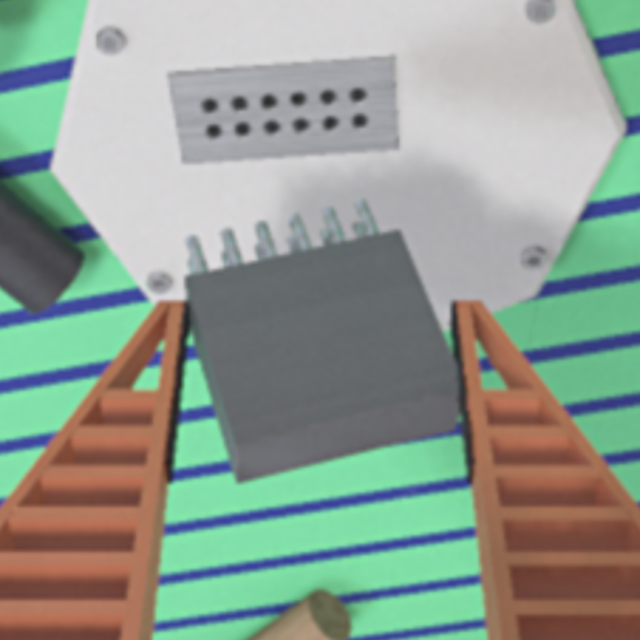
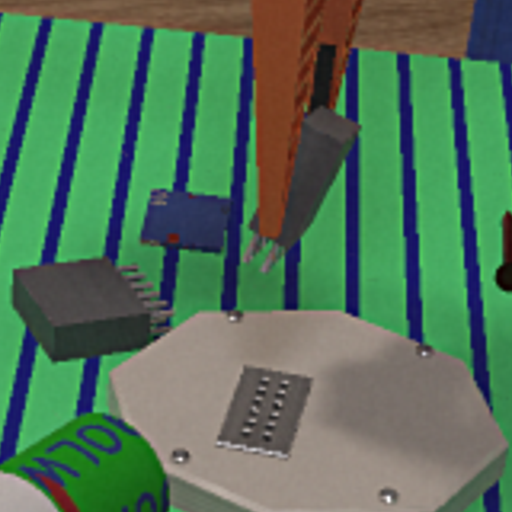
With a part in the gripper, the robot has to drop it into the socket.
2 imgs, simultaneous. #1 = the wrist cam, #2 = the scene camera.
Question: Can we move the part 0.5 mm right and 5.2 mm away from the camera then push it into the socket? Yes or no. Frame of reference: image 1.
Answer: No. Swing the part's back end 18° left and 17° towards the camera, pivoting on its leading end. Roll it 5° counterclockwise, as seen from its back end. Then make that move, and guide it straight in.
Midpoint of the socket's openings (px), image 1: (285, 114)
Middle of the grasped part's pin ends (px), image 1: (277, 232)
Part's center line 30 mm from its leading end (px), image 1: (338, 403)
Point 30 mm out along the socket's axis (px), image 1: (281, 215)
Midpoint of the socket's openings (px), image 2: (265, 408)
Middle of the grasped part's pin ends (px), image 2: (263, 257)
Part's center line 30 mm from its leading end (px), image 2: (321, 144)
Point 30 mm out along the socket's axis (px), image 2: (279, 303)
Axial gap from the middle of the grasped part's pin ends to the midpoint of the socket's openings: 41.7 mm
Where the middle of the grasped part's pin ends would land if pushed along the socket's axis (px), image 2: (245, 404)
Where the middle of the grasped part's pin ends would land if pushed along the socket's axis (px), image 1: (283, 87)
